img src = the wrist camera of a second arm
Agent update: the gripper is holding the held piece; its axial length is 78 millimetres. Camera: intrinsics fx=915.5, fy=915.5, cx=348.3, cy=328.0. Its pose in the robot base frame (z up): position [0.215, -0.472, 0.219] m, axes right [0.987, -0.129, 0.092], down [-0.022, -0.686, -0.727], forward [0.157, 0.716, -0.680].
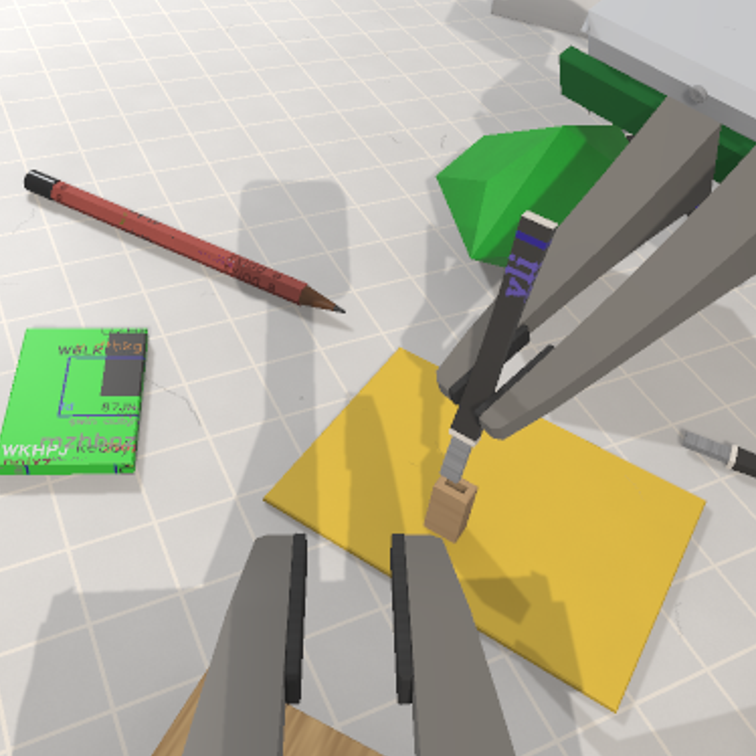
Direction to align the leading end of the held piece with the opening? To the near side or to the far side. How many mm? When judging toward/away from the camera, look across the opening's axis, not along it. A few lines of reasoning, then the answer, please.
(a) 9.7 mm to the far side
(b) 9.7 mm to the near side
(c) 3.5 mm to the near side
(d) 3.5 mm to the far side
Lower end at [449, 477], opening at [456, 485]
Gap along the axis ≈ 7.0 mm
Pushed straight in, it lands at [445, 492]
Its miss has a component of 10.2 px to the near side
Scale that way ≈ 2.91 px/mm
Offset = 10.2 / 2.91 = 3.5 mm
Answer: d
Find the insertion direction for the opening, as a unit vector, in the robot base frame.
[0.00, 0.00, -1.00]
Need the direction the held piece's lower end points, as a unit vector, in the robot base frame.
[-0.12, -0.13, -0.98]
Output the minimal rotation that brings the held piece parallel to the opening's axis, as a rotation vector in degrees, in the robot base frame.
[8, -7, 0]
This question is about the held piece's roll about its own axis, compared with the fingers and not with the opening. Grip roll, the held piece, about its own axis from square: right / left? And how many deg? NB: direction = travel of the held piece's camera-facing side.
Unclear from this view: probably between 0° and 31° right. A closer look or another angle would help.
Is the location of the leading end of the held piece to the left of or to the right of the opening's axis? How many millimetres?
2.2 mm left
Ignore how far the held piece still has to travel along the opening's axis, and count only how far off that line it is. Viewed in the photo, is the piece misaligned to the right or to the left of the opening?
Left
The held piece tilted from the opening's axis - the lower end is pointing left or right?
Left
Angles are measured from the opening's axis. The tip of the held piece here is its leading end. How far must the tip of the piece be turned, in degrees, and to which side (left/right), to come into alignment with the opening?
3 degrees, right
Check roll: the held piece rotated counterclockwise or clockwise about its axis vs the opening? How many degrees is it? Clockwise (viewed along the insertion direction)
Hard to tell from this view: probably between 13° clockwise and 18° counterclockwise. A closer look or another angle would help.
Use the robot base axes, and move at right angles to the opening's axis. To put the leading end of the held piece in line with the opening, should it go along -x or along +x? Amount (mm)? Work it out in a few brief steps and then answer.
Move right ≈ 2.2 mm, along [0.91, -0.41, 0.00]
Move to the far side ≈ 3.5 mm, along [0.41, 0.91, 0.00]
x: 2.2 × 0.91 + 3.5 × 0.41 = 3.4 mm
Answer: 3.4 mm +x
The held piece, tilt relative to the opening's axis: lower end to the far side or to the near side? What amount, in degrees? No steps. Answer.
10° to the near side
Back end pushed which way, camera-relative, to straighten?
Toward the camera.
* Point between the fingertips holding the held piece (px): [464, 409]
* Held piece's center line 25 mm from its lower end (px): [475, 404]
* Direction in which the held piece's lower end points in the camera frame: [-0.19, 0.81, 0.56]
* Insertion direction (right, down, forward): [-0.09, 0.73, 0.68]
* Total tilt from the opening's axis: 10°
